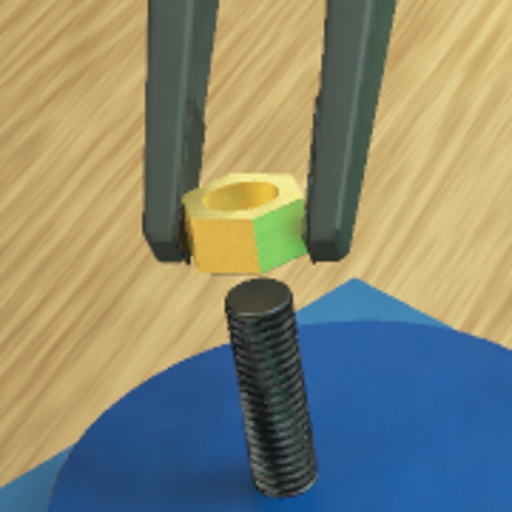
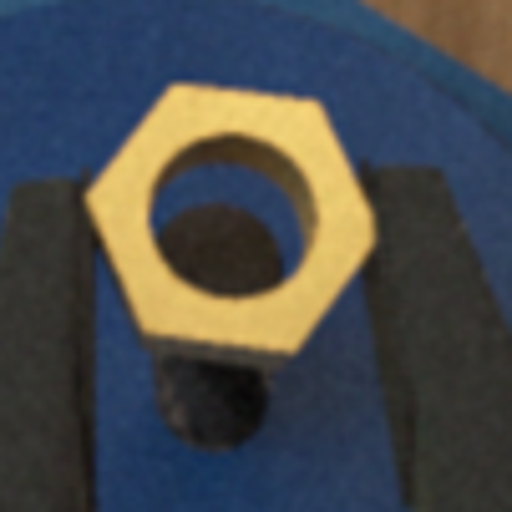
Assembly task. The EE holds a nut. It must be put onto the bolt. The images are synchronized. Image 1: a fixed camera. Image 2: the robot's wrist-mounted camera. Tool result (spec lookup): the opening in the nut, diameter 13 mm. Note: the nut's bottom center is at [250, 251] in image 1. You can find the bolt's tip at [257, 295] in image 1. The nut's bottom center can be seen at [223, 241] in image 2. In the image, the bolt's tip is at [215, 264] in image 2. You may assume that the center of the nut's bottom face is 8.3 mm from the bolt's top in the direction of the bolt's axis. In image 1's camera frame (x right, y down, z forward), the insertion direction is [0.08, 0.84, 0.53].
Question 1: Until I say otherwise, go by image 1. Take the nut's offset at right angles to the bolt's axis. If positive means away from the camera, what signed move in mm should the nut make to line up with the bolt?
-1.2 mm
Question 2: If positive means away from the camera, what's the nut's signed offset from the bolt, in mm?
+1.2 mm
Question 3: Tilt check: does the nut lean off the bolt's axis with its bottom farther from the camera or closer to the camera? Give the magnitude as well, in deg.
9.9 deg closer
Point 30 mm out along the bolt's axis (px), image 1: [235, 146]
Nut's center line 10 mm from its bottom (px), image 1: [241, 197]
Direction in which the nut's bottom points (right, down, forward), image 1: [0.11, 0.92, 0.38]
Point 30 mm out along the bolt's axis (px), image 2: [219, 119]
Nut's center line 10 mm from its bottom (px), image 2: [232, 215]
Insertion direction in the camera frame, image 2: [0.09, 0.47, 0.88]
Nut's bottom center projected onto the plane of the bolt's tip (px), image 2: [222, 276]
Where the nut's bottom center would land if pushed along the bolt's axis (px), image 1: [256, 291]
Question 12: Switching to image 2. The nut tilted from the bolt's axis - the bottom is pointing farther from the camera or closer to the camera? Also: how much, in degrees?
9.3 deg farther
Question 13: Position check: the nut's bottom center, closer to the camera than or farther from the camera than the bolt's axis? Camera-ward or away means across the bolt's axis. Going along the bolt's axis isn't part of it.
Closer
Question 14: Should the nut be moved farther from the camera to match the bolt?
Yes
